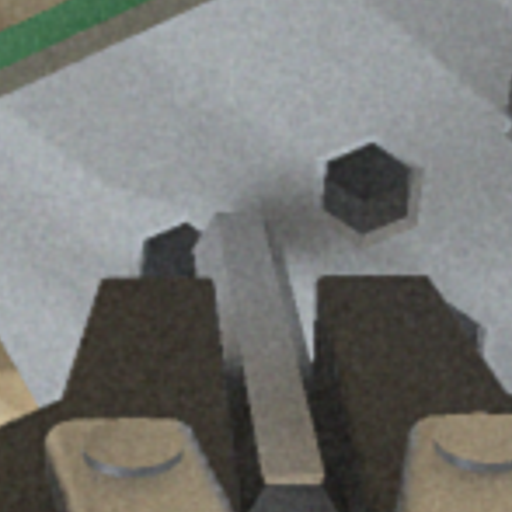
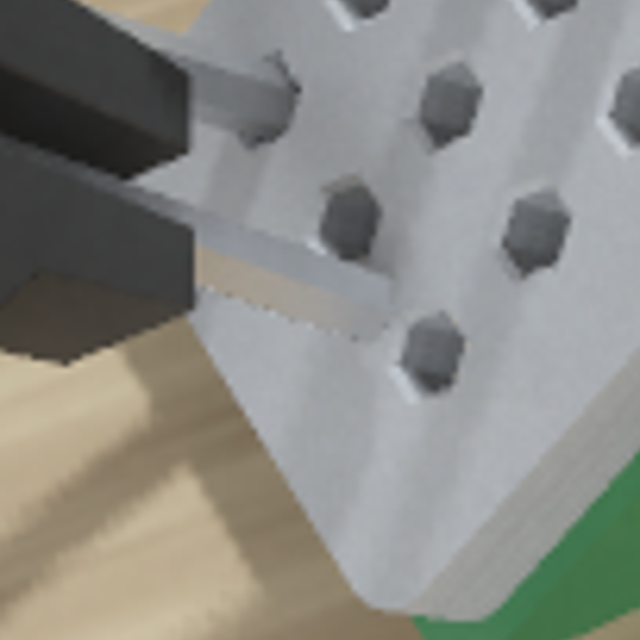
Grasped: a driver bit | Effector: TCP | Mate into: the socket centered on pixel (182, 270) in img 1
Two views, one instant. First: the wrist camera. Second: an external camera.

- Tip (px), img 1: (237, 246)
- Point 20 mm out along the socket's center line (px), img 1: (152, 397)
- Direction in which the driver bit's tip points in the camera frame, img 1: [-0.04, -0.39, 0.92]
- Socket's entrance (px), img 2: (425, 352)
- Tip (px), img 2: (373, 310)
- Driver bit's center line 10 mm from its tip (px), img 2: (269, 273)
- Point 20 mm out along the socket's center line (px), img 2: (229, 305)
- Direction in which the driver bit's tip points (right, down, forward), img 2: [0.62, 0.19, 0.76]
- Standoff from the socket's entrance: 2.0 mm
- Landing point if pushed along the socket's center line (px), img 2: (391, 314)
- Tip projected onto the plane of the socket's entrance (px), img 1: (239, 235)
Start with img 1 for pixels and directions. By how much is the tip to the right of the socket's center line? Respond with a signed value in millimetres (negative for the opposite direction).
3.4
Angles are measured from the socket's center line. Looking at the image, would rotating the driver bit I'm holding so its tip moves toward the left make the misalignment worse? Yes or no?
Yes
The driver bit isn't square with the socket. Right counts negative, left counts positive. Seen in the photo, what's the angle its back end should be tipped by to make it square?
7°
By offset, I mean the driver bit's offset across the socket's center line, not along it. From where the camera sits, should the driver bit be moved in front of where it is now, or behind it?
behind
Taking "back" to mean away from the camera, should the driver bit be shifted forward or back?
back
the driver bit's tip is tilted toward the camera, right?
no
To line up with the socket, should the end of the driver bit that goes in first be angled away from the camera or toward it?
toward
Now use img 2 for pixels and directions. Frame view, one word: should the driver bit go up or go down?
down
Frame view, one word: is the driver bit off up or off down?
up
